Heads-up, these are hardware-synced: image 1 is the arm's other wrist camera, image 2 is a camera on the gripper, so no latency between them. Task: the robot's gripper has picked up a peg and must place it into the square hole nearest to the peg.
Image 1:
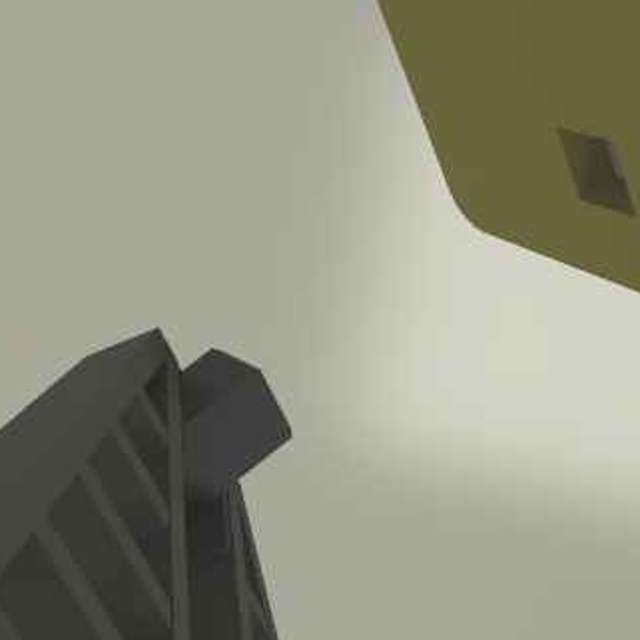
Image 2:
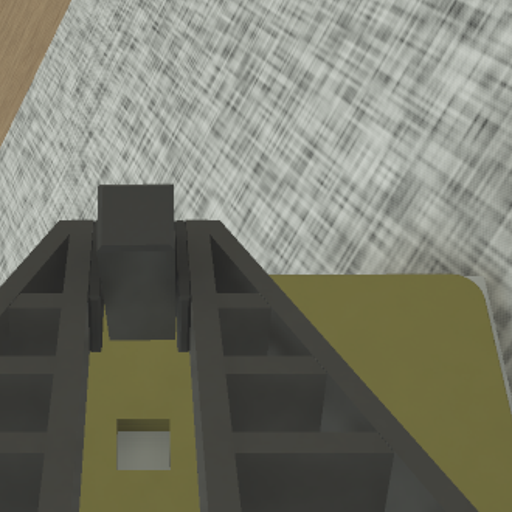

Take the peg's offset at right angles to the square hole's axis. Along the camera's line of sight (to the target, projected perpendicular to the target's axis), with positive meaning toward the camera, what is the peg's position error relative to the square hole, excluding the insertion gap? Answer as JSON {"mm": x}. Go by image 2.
{"mm": -0.7}
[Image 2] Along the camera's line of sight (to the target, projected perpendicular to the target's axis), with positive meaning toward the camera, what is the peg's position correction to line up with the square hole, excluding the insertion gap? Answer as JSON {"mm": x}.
{"mm": 0.7}
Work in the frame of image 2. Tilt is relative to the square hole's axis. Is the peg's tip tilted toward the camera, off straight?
No.
